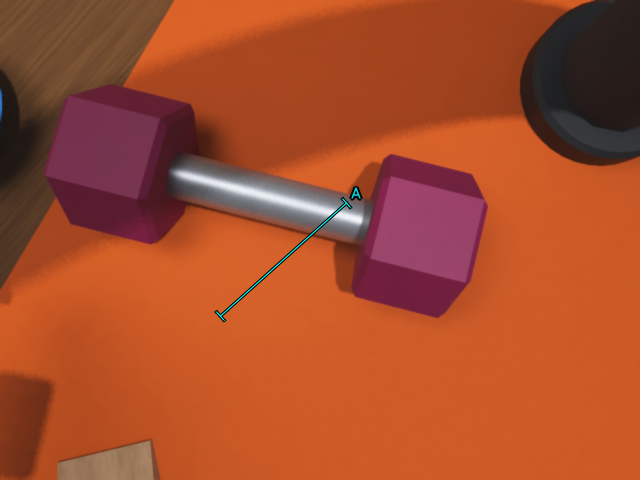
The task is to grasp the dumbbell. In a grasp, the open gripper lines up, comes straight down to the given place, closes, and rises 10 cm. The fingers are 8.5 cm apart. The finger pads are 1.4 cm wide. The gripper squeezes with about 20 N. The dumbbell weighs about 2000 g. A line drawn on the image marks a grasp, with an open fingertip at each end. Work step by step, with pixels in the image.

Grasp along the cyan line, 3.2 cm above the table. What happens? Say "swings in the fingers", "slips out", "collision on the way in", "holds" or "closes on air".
Open fingertips: [220, 316] and [346, 203]
Way in: a finger hits the dumbbell at [359, 210].
Answer: collision on the way in
